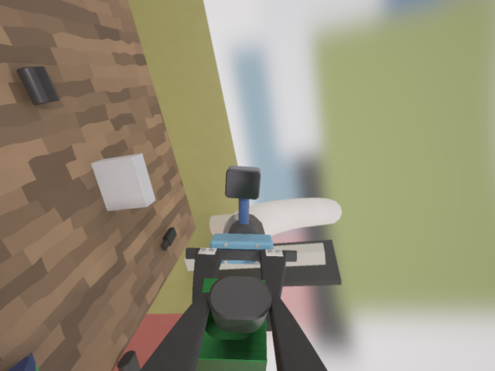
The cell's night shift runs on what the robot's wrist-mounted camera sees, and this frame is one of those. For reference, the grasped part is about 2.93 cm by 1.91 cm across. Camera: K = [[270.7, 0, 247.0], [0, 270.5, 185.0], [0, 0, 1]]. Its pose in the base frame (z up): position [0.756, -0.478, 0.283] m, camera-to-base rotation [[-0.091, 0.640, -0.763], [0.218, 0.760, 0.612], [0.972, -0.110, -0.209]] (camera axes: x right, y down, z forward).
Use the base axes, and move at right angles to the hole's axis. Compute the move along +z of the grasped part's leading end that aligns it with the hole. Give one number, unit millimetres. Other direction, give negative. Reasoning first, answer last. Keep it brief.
Move right ≈ -5.4 mm, along [-0.18, 0.22, 0.96]
Move to the far side ≈ 0.4 mm, along [-0.98, -0.04, -0.18]
z: -5.4 × 0.96 + 0.4 × -0.18 = -5.3 mm
Final answer: -5.3

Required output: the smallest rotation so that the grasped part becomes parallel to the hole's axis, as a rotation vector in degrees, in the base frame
[3, -3, -13]

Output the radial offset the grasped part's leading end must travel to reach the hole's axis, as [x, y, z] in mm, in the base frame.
[0.6, -1.2, -5.2]

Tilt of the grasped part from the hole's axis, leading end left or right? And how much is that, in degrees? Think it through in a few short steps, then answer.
Leading end at [239, 314]
30 mm back along its center line: [239, 300]
If it were straight, that would be at [238, 286]
The difference has a component of 0.5 px right
At about 2.05 px/mm, that's 0.5 / 2.05 = 0.2 mm
Its back end leans asin(0.2 / 30) = 0° that way
Final answer: 0°

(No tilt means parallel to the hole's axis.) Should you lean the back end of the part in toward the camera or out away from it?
away

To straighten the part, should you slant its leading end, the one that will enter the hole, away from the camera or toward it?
toward
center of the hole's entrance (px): [230, 320]
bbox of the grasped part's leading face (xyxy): [215, 298, 262, 330]
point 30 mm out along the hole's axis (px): [228, 294]
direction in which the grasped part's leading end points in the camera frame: [-0.03, 0.60, 0.80]
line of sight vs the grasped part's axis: 11°
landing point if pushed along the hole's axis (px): [239, 319]
